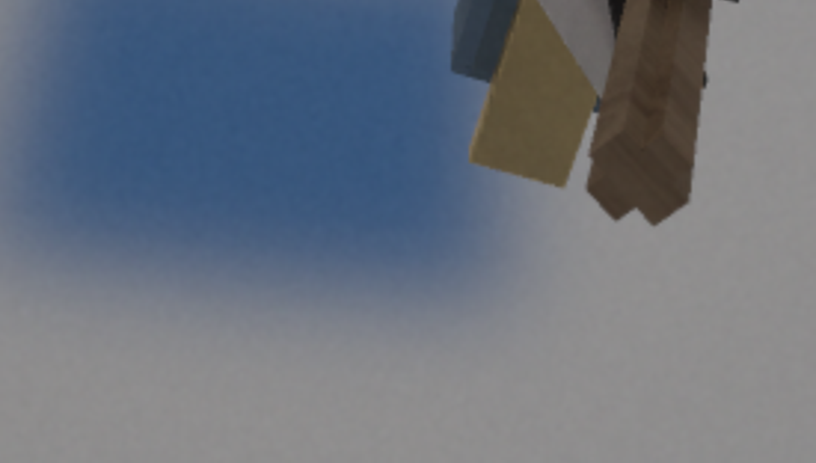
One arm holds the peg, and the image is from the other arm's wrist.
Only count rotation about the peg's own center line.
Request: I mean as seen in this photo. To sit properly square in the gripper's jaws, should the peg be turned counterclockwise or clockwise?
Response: counterclockwise
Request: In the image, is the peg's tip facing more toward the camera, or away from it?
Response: toward
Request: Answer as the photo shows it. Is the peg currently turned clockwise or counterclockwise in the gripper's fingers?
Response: clockwise
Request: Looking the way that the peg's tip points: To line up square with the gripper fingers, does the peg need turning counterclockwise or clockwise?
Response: clockwise
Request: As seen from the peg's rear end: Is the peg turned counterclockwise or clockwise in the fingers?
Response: counterclockwise
